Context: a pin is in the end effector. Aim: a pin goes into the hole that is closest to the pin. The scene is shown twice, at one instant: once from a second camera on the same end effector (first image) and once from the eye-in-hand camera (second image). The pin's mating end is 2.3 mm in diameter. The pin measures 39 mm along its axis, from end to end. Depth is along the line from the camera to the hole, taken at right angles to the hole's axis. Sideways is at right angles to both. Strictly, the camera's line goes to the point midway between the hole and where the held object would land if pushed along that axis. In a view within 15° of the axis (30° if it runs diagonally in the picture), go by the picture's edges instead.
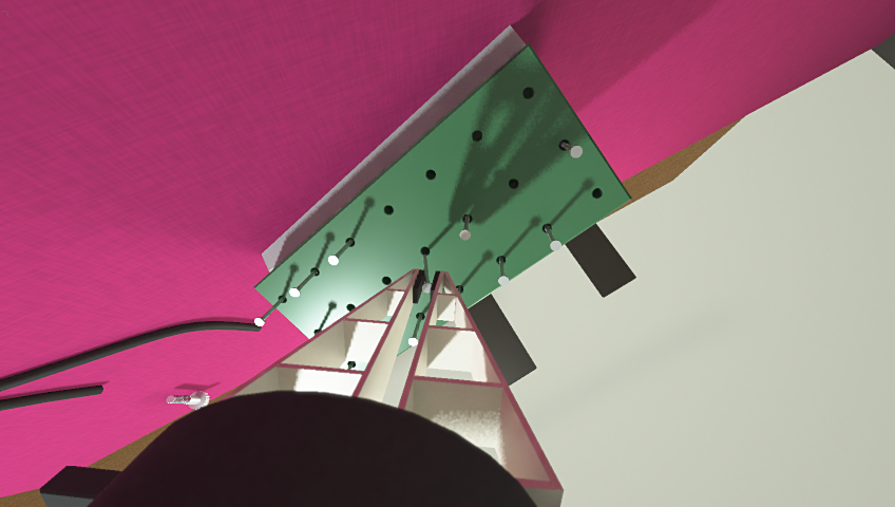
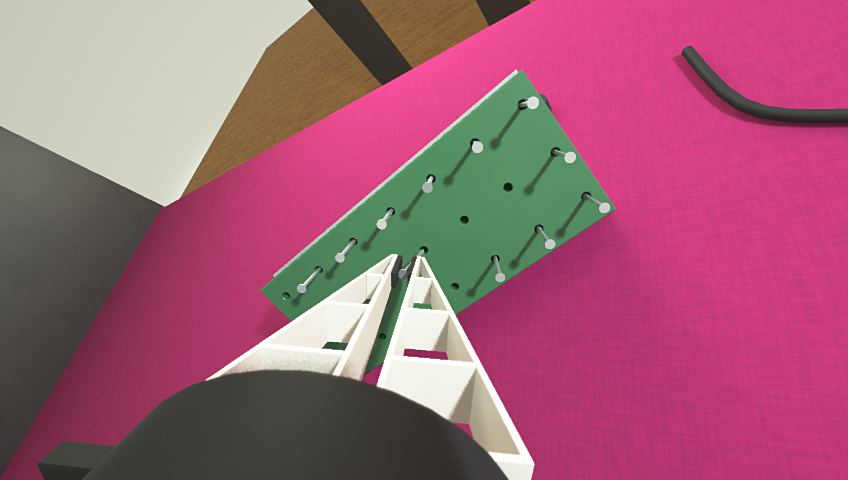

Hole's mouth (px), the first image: (425,251)
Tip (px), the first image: (424,254)
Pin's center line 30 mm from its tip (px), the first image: (426,279)
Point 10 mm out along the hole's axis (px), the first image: (422,258)
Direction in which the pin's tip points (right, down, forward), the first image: [-0.10, -0.41, 0.90]
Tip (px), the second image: (423,249)
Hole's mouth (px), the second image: (423,250)
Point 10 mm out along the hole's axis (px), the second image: (422,256)
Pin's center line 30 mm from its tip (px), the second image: (408,268)
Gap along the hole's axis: 1 mm
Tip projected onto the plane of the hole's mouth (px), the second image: (424,248)
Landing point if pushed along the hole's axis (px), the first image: (424,253)
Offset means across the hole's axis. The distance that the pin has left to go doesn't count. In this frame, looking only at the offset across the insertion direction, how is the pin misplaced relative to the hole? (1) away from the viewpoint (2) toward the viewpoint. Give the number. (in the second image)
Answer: 2
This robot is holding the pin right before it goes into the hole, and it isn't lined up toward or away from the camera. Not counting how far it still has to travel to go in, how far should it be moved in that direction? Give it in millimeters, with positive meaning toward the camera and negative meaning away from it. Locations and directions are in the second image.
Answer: -1 mm
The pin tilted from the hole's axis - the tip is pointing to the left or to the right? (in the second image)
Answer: Right
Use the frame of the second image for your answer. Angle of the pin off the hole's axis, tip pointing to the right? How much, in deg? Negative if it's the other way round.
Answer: 10
